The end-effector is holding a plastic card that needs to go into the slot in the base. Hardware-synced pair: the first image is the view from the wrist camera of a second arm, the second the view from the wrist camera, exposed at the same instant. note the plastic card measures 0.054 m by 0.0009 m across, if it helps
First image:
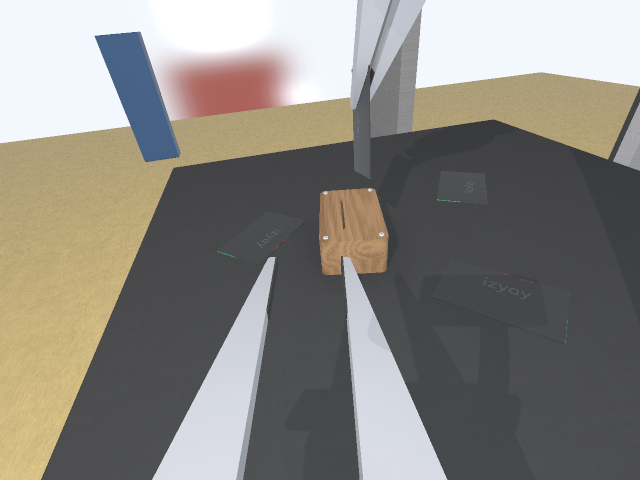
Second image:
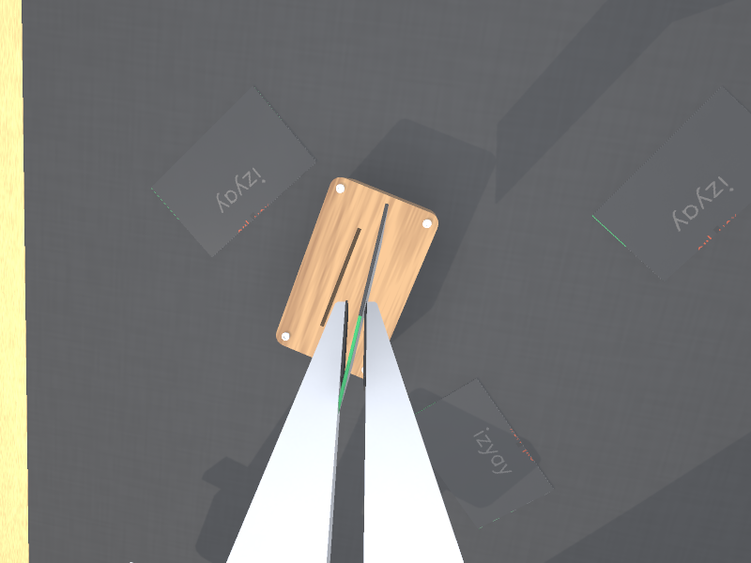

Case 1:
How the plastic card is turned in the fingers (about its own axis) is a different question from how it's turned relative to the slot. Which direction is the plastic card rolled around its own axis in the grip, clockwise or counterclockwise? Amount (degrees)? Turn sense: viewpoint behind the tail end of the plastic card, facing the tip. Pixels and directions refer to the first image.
13° clockwise
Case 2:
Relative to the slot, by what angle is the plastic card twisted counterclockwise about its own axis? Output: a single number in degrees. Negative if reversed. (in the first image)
9
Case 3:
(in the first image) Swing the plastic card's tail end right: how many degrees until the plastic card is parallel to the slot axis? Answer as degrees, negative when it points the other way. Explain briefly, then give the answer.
Tip at [361, 174]
50 mm back along its center line: [360, 112]
If it were straight, that would be at [361, 114]
The difference has a component of 0.3 px left
At about 1.27 px/mm, that's 0.3 / 1.27 = 0.2 mm
Its tail end leans asin(0.2 / 50) = 0° that way
=> 0
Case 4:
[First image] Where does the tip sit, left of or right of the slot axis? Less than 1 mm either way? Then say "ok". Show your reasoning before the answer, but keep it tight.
Tip at [361, 174], slot at [342, 212]
Gap along the axis ≈ 35.7 mm
Pushed straight in, it lands at [361, 210]
Its miss has a component of 19.4 px right
Scale that way ≈ 1.08 px/mm
Offset = 19.4 / 1.08 = 18.0 mm
=> Right
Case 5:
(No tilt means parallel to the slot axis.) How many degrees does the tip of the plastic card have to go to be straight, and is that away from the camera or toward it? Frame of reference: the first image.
15°, away from the camera
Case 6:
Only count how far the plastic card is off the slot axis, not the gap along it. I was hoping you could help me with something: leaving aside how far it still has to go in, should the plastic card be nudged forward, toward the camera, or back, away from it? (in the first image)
forward
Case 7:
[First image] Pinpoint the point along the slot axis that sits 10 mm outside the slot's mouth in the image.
[342, 203]
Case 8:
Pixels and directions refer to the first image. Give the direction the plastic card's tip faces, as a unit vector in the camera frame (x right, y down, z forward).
[0.06, 0.94, 0.33]
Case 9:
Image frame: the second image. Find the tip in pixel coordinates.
[365, 305]
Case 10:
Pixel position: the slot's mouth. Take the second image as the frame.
[340, 278]
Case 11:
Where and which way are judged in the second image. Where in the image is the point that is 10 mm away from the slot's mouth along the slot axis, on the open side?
[336, 282]
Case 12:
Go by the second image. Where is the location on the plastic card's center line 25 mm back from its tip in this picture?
[365, 306]
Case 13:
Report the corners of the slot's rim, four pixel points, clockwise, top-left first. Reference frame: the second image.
[357, 228], [361, 229], [323, 326], [320, 324]
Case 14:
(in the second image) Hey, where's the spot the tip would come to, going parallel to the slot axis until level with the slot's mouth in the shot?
[374, 288]
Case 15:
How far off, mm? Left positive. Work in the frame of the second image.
-17.6 mm
